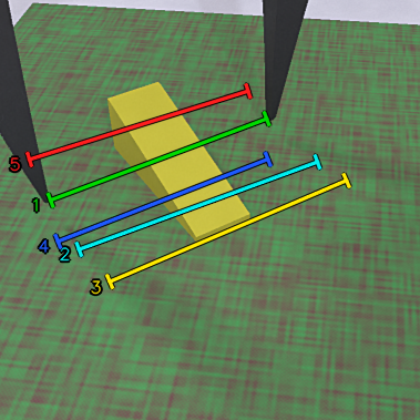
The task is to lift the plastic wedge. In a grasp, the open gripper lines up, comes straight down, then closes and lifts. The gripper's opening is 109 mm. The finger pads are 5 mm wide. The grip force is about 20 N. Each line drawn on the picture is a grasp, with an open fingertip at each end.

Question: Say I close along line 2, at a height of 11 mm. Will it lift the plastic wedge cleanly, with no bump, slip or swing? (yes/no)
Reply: no
